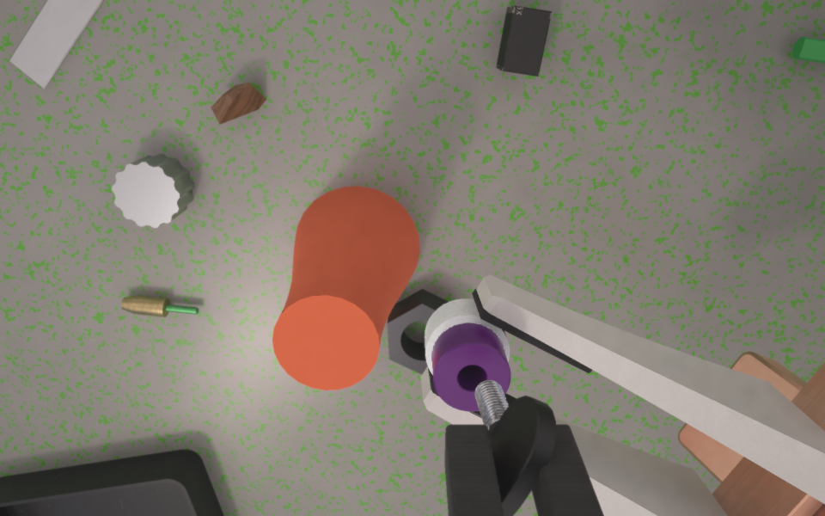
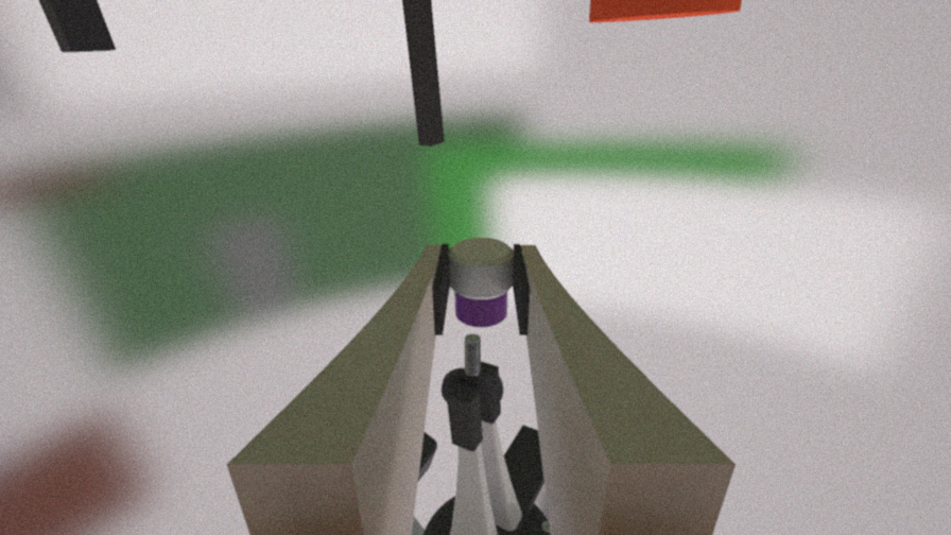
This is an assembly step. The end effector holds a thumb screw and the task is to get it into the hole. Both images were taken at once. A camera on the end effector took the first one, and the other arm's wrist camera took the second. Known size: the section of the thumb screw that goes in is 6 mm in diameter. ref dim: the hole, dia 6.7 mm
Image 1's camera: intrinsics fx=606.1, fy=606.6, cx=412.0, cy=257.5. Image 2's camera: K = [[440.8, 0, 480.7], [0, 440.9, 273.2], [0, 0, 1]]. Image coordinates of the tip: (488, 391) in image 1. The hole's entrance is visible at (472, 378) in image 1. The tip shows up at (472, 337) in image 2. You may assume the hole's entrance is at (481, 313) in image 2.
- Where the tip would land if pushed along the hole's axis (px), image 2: (472, 315)
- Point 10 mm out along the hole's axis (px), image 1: (476, 402)
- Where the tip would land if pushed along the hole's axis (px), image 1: (483, 370)
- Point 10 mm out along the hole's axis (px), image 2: (481, 337)

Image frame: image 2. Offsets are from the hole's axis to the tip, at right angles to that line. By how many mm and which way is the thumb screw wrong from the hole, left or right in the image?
3.0 mm left

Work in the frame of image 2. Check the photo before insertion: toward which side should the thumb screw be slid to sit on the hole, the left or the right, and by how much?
The right, 3.0 mm
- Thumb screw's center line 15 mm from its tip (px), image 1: (503, 434)
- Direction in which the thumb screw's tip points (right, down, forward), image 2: [0.01, -0.92, -0.39]
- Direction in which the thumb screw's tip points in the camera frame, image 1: [-0.07, -0.33, 0.94]

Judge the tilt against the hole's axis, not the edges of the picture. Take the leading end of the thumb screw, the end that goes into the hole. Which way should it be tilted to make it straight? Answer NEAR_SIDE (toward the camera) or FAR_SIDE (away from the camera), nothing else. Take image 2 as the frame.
NEAR_SIDE

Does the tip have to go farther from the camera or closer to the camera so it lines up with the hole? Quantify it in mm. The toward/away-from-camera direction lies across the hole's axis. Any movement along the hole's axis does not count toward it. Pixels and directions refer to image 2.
1.1 mm farther

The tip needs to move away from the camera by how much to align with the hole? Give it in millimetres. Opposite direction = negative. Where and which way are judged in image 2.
1.1
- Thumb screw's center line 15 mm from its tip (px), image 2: (472, 373)
